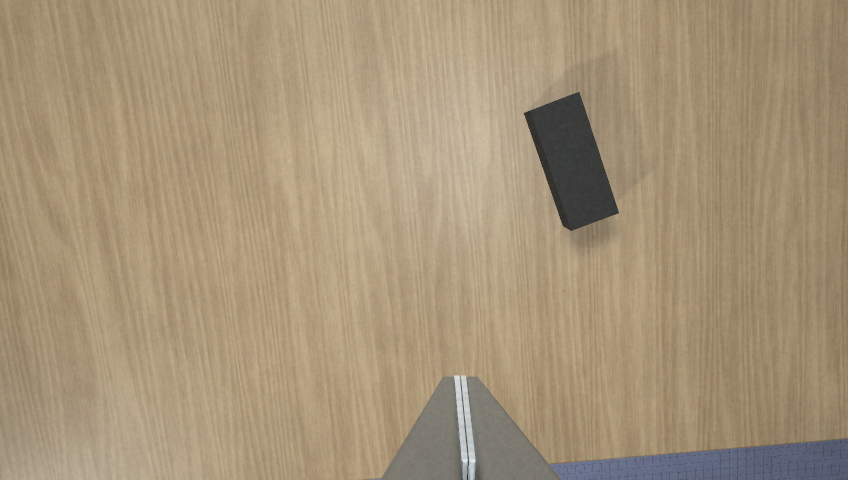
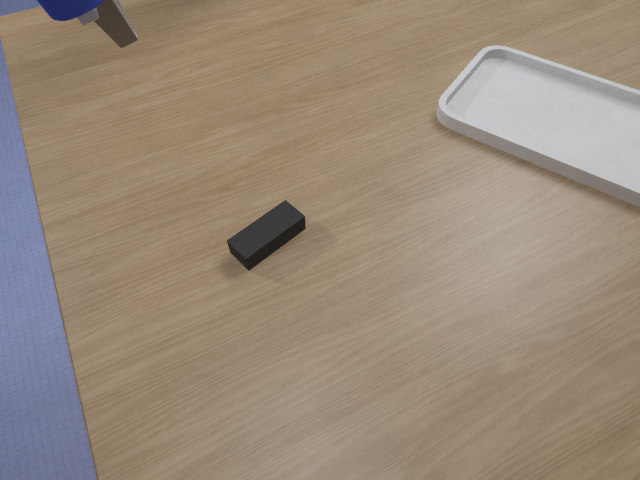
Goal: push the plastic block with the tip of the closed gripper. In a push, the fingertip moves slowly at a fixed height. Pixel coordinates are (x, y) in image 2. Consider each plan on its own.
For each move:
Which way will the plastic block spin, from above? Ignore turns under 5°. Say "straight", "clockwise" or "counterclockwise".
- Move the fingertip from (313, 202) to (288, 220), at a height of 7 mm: straight
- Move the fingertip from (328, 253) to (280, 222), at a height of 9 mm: counterclockwise
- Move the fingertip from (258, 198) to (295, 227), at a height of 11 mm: clockwise
